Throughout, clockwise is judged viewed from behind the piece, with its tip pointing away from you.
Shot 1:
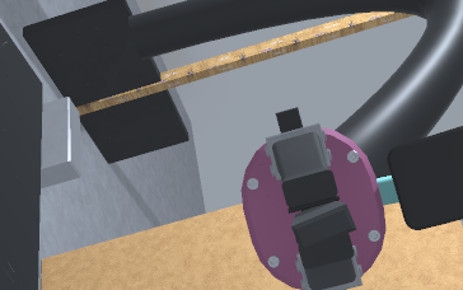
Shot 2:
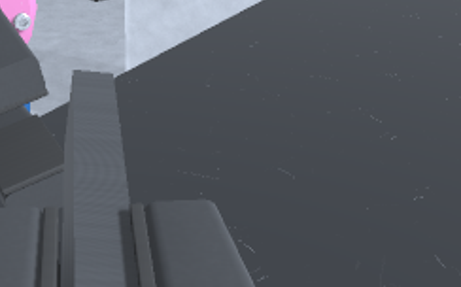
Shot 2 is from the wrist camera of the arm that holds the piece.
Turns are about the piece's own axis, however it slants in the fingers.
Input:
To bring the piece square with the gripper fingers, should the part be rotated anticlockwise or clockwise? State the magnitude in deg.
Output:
8° anticlockwise

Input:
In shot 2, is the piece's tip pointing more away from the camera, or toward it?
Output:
Away

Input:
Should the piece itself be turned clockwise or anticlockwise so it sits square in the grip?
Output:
Anticlockwise
